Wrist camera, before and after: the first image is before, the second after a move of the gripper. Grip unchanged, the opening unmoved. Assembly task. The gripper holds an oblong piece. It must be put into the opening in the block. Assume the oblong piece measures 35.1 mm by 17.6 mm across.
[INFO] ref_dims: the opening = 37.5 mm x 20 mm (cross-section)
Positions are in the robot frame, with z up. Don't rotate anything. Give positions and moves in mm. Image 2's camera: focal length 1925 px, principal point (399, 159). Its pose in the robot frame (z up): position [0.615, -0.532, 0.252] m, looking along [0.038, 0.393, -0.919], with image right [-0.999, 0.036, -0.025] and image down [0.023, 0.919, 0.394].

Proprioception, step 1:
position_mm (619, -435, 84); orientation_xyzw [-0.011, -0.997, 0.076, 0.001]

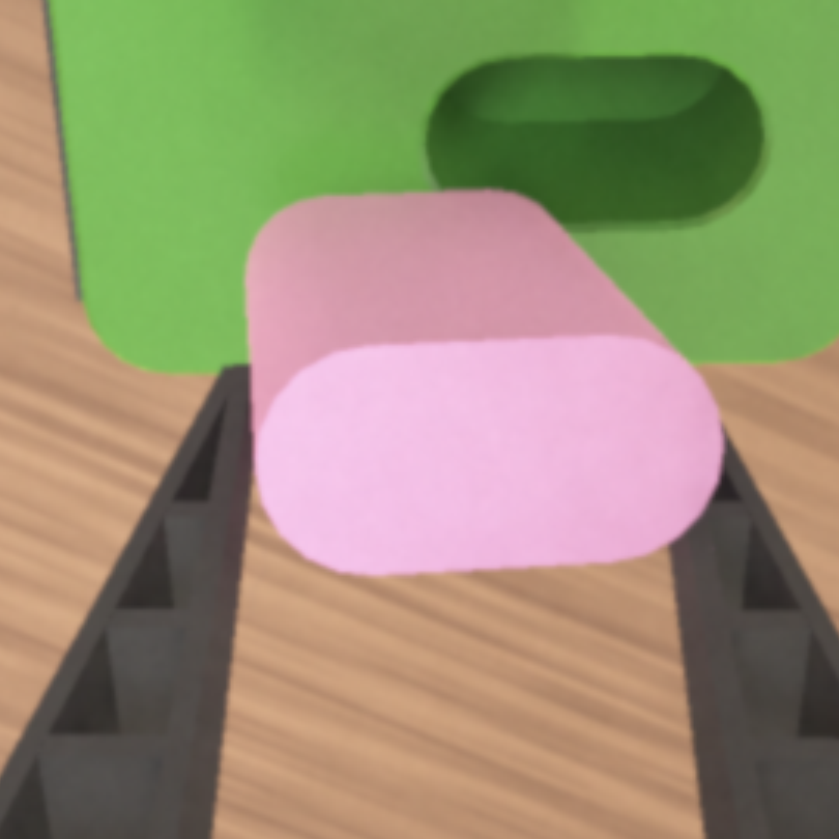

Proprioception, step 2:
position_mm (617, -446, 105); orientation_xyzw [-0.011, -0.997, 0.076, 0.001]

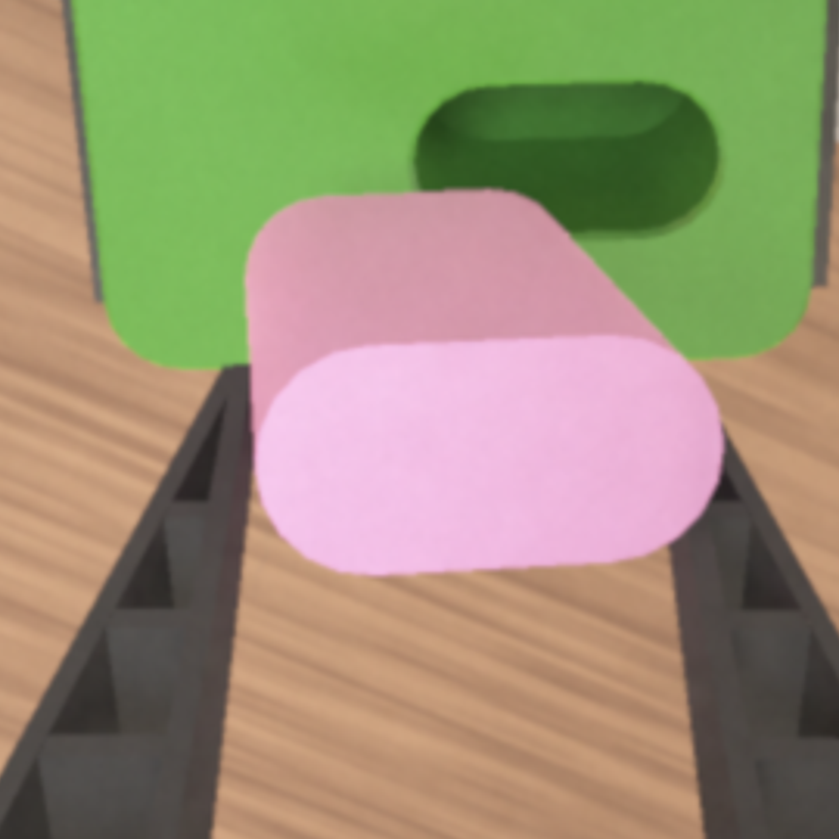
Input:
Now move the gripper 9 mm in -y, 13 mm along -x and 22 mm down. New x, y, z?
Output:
(604, -455, 83)
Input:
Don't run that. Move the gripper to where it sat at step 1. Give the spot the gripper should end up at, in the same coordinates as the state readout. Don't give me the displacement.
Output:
(619, -435, 84)
